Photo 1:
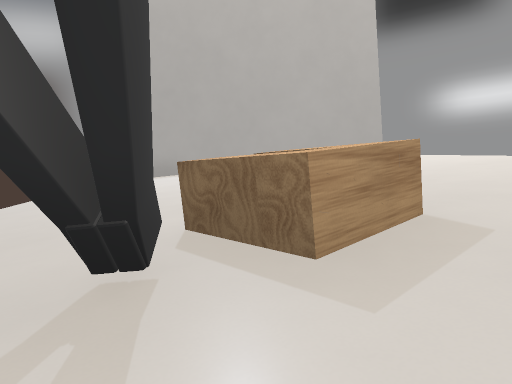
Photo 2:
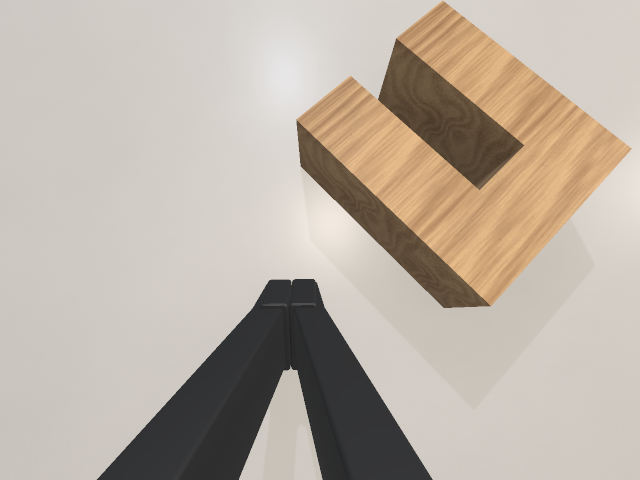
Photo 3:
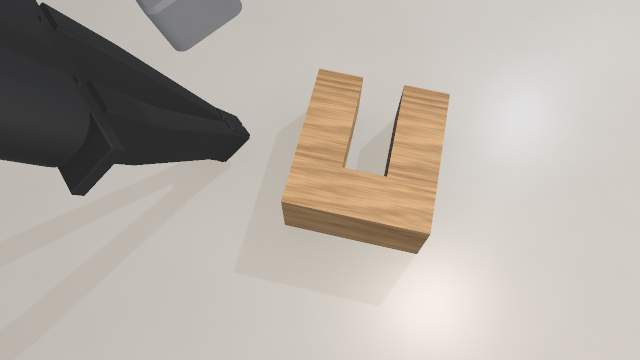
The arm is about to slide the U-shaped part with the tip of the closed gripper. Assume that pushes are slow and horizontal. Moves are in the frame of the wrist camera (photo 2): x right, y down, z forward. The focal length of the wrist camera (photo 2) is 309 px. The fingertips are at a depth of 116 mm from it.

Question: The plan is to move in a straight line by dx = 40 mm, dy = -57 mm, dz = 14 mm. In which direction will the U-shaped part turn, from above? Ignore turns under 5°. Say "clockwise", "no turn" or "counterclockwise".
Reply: clockwise
